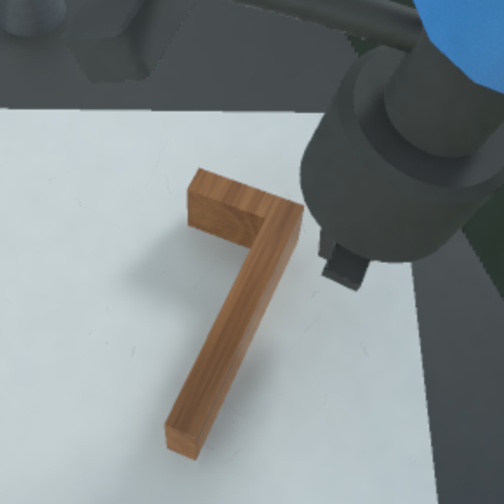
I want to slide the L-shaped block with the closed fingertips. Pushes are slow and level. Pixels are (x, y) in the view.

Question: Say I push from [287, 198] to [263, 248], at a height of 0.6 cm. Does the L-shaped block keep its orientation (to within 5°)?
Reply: Yes
